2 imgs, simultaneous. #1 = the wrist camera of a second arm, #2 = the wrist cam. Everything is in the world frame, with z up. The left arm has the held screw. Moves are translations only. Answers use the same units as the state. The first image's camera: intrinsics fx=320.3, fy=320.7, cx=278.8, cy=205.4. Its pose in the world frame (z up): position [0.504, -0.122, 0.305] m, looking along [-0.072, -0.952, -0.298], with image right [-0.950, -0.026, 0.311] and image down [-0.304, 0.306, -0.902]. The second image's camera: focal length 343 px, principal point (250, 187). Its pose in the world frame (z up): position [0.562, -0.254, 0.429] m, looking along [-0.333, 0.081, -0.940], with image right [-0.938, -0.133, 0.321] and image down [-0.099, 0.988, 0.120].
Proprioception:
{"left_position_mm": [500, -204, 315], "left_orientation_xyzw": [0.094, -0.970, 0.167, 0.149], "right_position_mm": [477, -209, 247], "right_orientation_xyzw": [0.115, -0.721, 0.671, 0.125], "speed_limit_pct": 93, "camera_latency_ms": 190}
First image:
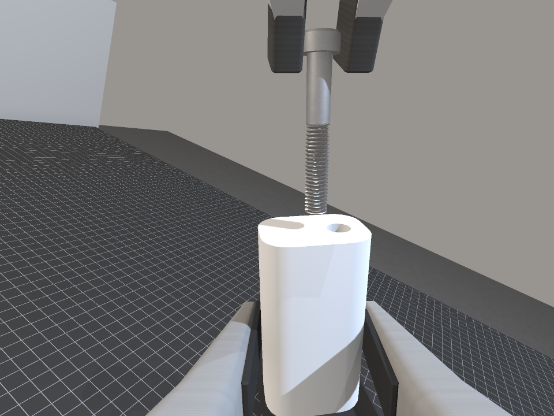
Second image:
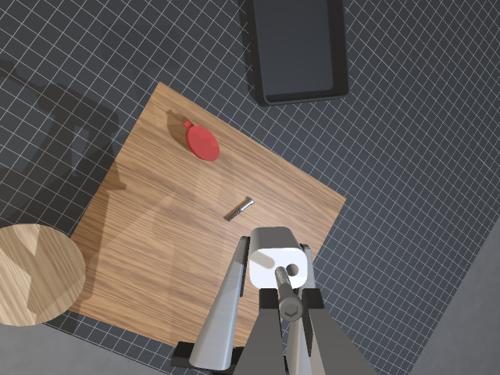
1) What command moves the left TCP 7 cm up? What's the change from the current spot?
[0, 0, 70]

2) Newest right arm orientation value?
[0.115, -0.721, 0.671, 0.125]
